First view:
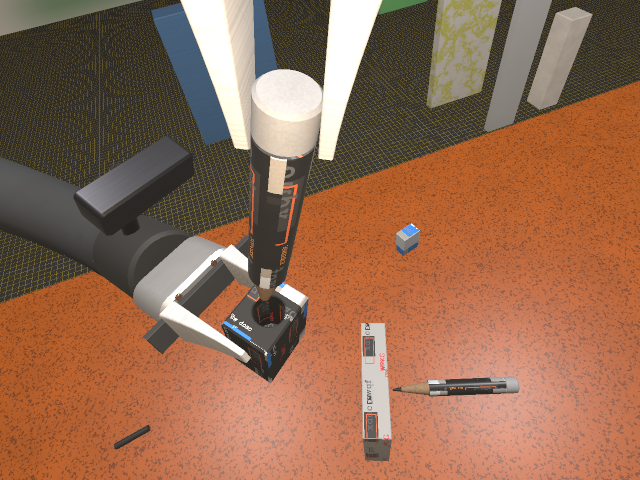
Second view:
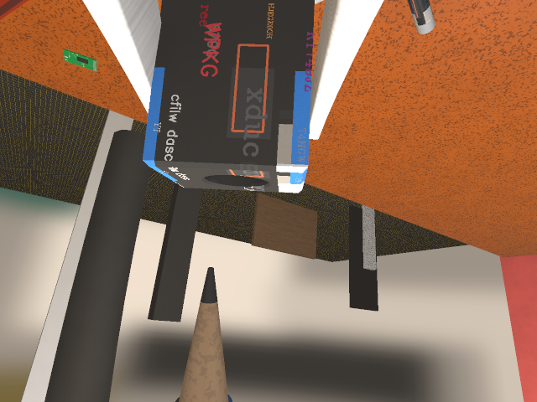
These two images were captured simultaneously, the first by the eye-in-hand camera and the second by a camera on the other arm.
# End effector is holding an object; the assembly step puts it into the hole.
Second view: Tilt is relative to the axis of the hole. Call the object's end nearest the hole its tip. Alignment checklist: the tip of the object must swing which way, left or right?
right
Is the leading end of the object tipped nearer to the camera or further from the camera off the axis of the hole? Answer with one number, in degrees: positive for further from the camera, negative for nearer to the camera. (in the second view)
-6
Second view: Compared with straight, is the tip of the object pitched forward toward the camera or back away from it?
The tip is pitched forward toward the camera.
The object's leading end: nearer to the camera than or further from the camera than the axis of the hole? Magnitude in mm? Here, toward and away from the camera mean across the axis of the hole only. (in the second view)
3.8 mm further
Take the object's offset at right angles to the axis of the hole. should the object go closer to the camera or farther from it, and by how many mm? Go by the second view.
closer to the camera, 3.8 mm
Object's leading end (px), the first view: (264, 303)
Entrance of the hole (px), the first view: (269, 310)
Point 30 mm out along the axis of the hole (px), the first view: (266, 287)
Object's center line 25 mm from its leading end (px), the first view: (266, 283)
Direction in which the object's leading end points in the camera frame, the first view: [-0.17, 0.51, 0.85]
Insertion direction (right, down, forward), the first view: [-0.07, 0.56, 0.83]
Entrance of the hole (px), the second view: (236, 182)
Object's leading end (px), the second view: (210, 267)
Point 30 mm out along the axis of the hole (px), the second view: (229, 285)
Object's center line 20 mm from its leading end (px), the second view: (207, 336)
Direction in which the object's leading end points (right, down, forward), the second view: [0.04, -1.00, 0.05]
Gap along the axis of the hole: 25.6 mm
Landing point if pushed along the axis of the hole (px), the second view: (217, 183)
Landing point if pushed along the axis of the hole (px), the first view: (266, 321)
